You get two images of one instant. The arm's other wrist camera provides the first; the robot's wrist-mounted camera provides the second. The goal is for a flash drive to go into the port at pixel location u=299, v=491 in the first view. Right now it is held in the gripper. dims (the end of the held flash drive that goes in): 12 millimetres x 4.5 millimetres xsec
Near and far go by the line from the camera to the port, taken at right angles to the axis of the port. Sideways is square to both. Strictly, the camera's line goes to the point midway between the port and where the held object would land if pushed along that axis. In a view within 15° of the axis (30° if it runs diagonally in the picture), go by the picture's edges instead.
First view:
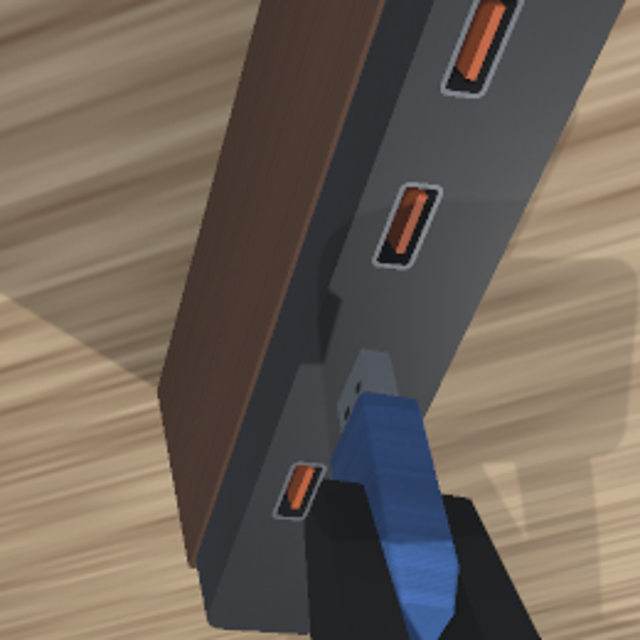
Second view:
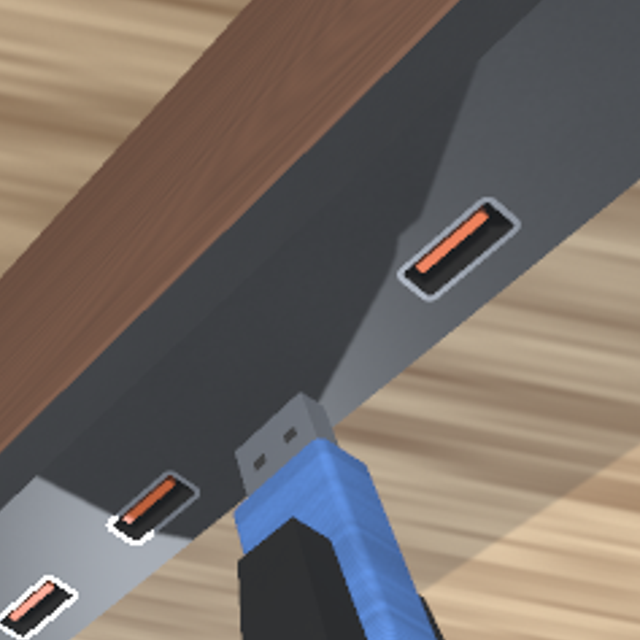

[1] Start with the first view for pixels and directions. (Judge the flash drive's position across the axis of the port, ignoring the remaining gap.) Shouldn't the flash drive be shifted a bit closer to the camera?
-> No

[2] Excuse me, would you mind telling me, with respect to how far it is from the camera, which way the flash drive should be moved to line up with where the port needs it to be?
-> Farther from the camera

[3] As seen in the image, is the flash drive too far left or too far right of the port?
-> Too far right

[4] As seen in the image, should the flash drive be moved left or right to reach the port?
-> Left

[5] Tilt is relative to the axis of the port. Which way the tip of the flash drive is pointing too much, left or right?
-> It points too much to the right.

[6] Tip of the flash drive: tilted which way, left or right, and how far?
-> 7° to the right
